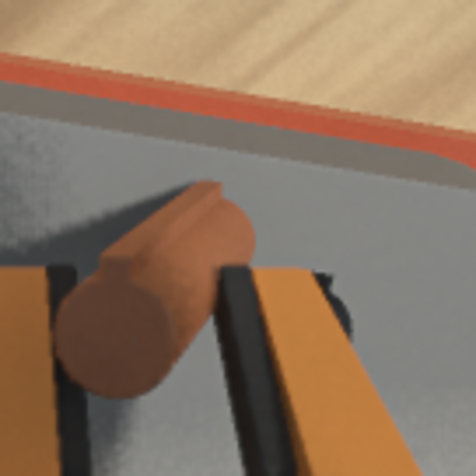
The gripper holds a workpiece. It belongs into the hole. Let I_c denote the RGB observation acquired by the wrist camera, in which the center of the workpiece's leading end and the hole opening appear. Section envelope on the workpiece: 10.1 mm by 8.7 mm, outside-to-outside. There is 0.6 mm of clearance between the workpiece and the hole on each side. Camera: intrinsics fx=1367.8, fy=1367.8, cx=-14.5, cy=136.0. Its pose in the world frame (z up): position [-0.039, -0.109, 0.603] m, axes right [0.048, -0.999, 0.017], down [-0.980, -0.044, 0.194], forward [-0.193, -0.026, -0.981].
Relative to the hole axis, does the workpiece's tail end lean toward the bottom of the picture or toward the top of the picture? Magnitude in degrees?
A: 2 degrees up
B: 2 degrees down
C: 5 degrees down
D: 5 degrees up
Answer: D
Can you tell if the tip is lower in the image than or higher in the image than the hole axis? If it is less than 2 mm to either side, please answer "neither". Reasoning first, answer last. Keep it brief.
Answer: Tip at x=210, y=239, hole at x=302, y=333
Gap along the axis ≈ 1.6 mm
Pushed straight in, it lands at x=207, y=235
Its miss has a component of 98.4 px toward the top of the picture
Scale that way ≈ 9.76 px/mm
Offset = 98.4 / 9.76 = 10.1 mm
So: Higher
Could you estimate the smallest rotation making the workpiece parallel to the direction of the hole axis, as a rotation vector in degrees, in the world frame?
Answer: [20, -4, 0]
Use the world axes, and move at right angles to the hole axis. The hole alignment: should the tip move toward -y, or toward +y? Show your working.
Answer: Move to the right ≈ 9.8 mm, along [0.05, -1.00, 0.00]
Move toward the bottom of the picture ≈ 10.1 mm, along [-1.00, -0.05, 0.00]
y: 9.8 × -1.0 + 10.1 × -0.05 = -10.3 mm
So: -y
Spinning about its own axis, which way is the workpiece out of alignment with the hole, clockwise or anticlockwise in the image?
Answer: It's out anticlockwise.
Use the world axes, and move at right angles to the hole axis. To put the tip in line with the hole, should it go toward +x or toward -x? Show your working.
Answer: Move to the right ≈ 9.8 mm, along [0.05, -1.00, 0.00]
Move toward the bottom of the picture ≈ 10.1 mm, along [-1.00, -0.05, 0.00]
x: 9.8 × 0.05 + 10.1 × -1.0 = -9.6 mm
So: -x
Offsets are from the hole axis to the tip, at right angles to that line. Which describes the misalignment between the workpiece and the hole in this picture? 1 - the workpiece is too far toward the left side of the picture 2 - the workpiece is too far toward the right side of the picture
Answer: 1
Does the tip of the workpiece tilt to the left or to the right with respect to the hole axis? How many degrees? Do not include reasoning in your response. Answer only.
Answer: Right, 19 degrees
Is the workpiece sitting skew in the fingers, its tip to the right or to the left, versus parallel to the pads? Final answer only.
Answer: Right
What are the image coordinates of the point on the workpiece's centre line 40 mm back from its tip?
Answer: x=115, y=337
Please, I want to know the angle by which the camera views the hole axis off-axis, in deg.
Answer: 24 degrees
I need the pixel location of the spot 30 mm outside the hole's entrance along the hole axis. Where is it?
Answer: x=397, y=462
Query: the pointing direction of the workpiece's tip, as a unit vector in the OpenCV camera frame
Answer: [0.32, -0.10, 0.94]
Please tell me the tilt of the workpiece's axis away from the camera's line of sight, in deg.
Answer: 14 degrees
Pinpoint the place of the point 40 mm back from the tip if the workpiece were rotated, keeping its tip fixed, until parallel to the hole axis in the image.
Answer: x=315, y=397
